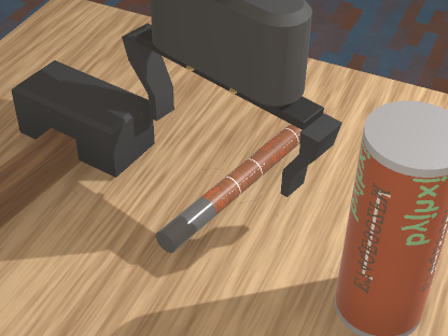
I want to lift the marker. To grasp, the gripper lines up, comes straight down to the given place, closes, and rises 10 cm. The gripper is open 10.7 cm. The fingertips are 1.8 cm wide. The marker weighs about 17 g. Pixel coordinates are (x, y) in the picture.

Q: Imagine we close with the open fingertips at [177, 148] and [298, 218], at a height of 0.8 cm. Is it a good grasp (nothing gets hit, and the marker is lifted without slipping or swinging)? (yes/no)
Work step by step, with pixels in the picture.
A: Way in: clear.
The fingers overlap it by 0.8 cm from their tips.
Width at the pads: 1.5 cm
Once gripped, the pads press on it about 5° from head-on.
Weight: about 17 g
Center of mass: [234, 184], 0.2 cm horizontally from the middle of where it's gripped
The pads can hold that.
Answer: yes
